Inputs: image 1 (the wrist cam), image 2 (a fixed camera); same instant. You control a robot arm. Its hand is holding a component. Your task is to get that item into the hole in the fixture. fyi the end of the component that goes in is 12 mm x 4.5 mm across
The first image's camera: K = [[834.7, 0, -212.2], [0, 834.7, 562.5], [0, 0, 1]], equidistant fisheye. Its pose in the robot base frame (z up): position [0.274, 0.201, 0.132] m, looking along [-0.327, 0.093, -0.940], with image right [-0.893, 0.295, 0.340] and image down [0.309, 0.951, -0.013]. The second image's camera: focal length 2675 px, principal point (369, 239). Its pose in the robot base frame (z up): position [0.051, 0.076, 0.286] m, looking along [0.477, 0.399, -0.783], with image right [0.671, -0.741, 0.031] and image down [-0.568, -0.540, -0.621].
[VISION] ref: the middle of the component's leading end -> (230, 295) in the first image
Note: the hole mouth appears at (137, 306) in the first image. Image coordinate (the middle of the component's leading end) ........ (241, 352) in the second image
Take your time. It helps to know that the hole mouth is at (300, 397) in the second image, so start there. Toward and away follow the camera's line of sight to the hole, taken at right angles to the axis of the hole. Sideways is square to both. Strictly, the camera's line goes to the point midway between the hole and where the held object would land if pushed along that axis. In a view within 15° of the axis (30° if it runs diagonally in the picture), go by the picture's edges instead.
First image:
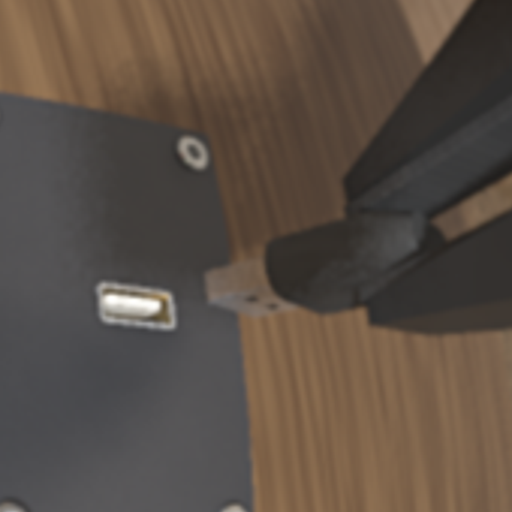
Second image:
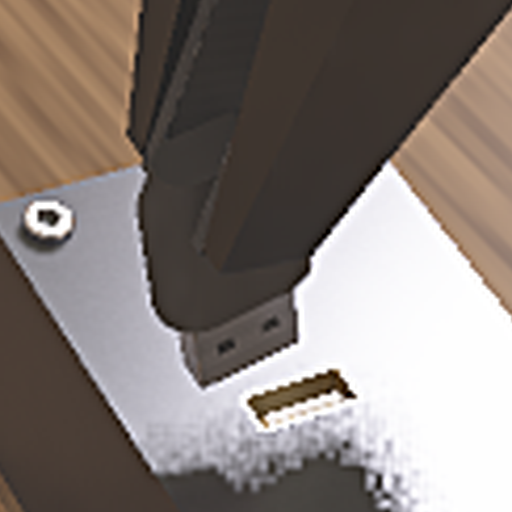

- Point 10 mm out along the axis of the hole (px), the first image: (173, 286)
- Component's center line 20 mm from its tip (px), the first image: (344, 266)
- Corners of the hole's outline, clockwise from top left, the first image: (101, 286), (168, 295), (171, 325), (104, 317)
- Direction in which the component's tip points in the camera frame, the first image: [-0.39, -0.02, 0.92]
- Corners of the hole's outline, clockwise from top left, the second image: (242, 397), (336, 367), (358, 397), (264, 429)
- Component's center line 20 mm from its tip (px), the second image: (226, 235)
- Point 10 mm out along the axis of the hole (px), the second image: (317, 338)
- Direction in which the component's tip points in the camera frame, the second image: [0.04, 0.62, 0.78]
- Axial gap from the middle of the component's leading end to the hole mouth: 11.1 mm
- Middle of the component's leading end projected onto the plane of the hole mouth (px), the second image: (224, 419)
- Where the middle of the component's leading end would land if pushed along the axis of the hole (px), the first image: (187, 315)

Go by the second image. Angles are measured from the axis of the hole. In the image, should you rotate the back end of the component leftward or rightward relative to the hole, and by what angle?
Rightward, 12°

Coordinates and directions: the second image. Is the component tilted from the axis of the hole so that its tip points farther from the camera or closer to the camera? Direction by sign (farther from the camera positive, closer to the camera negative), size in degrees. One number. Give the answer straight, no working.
8

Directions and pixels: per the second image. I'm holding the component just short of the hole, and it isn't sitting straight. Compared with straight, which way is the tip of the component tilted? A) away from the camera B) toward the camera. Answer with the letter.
A

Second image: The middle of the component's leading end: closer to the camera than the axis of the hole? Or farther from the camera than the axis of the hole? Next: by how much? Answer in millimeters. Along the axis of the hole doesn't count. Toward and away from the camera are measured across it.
6.0 mm closer

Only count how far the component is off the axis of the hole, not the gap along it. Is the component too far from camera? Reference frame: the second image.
No

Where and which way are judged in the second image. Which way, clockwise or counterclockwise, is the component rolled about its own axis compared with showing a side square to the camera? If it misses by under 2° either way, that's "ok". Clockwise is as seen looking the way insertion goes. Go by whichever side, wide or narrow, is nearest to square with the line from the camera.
Counterclockwise

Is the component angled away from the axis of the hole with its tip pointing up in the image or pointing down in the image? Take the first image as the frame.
Up

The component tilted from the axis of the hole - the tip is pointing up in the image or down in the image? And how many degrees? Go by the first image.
9° up
